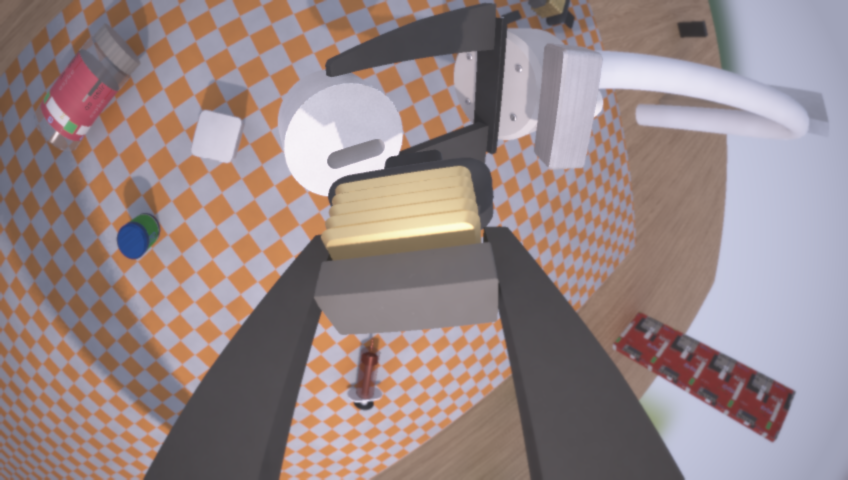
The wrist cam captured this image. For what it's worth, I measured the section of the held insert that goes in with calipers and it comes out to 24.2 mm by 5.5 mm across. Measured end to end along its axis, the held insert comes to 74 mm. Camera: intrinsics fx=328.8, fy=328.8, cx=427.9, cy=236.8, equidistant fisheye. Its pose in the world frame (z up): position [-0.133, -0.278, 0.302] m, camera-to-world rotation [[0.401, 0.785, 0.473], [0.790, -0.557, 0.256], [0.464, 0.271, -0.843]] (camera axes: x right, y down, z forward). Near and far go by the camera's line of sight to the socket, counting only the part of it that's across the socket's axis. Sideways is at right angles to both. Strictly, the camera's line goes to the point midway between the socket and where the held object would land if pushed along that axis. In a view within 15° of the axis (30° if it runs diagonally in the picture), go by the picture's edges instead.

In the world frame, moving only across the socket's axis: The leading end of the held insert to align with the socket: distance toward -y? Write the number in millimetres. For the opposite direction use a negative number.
18.9

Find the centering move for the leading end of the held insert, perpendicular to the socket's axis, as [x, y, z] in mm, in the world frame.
[-4.0, -18.9, -1.4]

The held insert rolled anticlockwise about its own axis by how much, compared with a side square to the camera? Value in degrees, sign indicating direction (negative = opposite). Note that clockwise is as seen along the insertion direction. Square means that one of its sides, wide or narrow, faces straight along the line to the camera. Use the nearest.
13

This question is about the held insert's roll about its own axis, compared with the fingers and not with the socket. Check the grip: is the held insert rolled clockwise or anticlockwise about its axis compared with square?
anticlockwise

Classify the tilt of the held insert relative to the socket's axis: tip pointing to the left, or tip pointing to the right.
right

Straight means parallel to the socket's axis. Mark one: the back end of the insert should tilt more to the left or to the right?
right

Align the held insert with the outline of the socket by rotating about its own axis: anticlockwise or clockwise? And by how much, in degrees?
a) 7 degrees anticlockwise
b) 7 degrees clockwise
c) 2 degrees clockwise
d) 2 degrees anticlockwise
b

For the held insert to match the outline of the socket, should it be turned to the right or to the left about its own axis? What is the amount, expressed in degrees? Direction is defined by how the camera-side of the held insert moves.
right, 7 degrees

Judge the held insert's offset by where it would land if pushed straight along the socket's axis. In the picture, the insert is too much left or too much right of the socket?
Too much right

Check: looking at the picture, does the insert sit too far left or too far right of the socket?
Too far right

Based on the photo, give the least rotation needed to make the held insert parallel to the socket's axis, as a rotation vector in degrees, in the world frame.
[-24, 4, 10]

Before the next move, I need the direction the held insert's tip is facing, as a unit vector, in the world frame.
[-0.22, 0.56, -0.80]
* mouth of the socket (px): (356, 153)
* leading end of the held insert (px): (413, 158)
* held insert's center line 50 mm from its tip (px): (410, 244)
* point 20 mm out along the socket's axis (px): (370, 173)
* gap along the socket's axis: 19.1 mm
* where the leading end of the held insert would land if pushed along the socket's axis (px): (396, 141)
